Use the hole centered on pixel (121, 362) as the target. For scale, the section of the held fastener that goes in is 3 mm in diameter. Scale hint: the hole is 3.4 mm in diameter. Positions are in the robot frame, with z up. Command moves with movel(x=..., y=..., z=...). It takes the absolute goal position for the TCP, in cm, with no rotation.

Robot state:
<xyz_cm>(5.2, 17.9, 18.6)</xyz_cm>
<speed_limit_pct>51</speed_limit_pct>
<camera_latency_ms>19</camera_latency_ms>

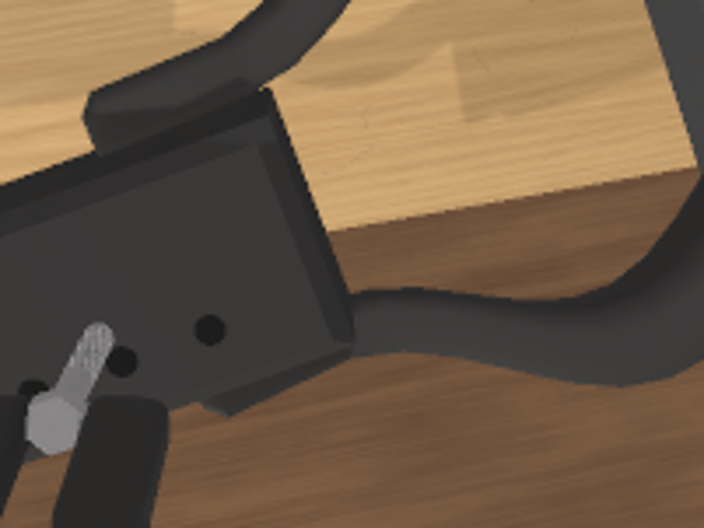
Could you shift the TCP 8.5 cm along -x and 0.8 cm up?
movel(x=-3.3, y=17.9, z=19.4)
